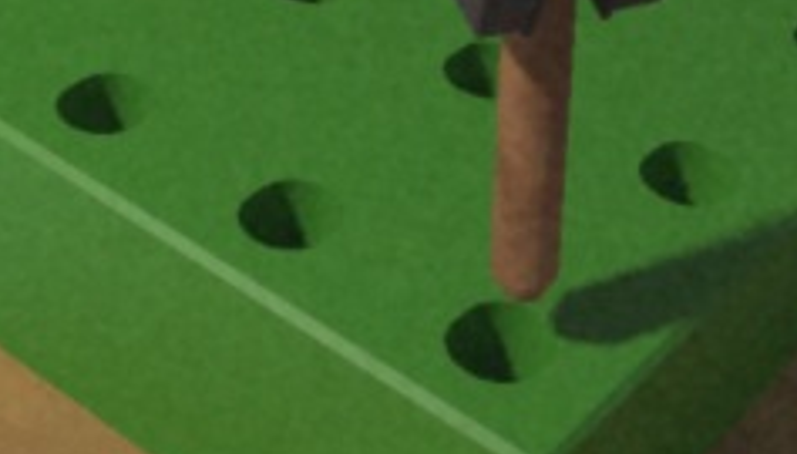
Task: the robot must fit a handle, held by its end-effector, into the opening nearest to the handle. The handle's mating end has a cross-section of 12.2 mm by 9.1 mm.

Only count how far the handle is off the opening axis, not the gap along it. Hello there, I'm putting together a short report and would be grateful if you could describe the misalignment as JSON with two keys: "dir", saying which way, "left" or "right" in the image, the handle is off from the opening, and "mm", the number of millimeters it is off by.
{"dir": "right", "mm": 1.3}
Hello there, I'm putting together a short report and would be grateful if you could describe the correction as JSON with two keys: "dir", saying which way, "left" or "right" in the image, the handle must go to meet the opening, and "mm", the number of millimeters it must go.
{"dir": "left", "mm": 1.3}
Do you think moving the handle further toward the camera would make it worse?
No
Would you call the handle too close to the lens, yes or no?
No
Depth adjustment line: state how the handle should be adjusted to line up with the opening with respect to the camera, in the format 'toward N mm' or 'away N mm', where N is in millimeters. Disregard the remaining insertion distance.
toward 1.7 mm
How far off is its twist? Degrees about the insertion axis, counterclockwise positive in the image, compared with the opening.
+31.2
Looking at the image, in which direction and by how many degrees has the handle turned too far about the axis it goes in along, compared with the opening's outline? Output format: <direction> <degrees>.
counterclockwise 31.2
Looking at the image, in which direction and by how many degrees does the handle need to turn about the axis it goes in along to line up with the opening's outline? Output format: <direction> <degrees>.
clockwise 31.2
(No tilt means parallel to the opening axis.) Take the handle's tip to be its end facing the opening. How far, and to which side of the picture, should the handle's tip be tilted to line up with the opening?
7.8° to the left
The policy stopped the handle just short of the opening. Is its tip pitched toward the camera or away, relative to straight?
Its tip is pitched toward the camera.
